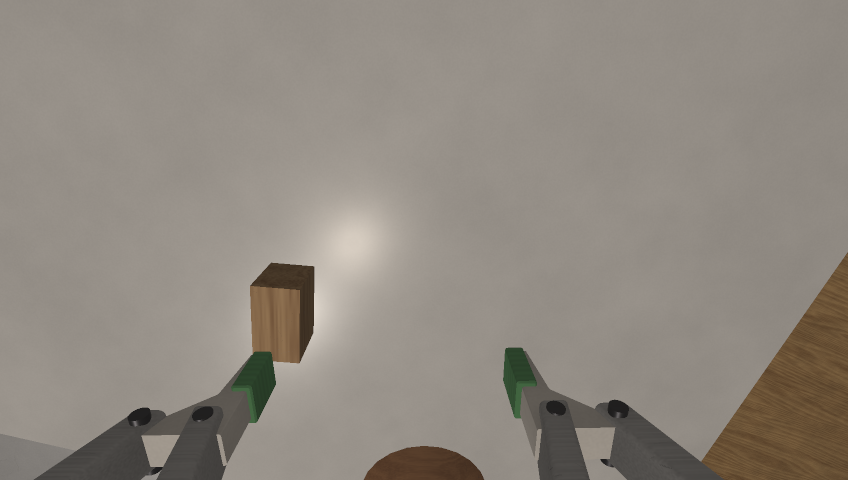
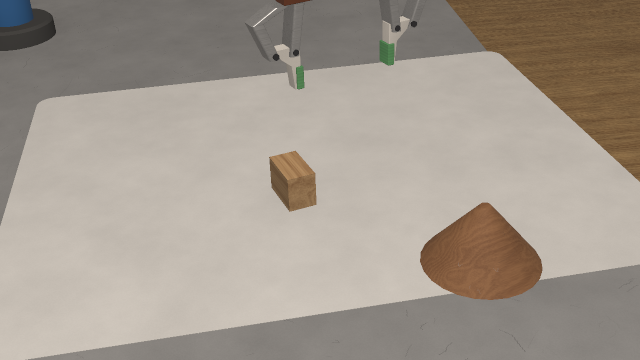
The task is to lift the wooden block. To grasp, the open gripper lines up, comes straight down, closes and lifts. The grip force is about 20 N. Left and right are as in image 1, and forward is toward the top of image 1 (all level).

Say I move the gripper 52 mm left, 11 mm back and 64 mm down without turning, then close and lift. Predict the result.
It's held firmly, and lifts cleanly.

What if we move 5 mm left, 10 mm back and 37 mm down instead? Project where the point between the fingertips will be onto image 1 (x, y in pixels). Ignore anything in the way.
(384, 331)

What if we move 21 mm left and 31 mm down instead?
(339, 317)
